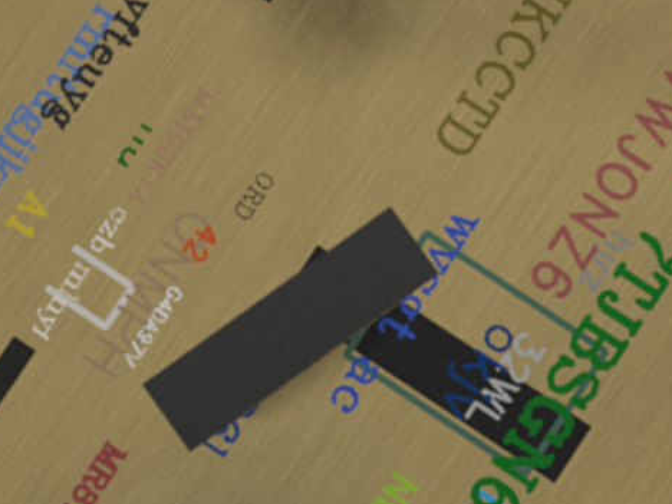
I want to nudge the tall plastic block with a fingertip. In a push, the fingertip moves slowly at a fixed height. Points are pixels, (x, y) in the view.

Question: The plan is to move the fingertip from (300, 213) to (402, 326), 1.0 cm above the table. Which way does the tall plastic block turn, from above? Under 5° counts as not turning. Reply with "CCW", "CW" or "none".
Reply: CW
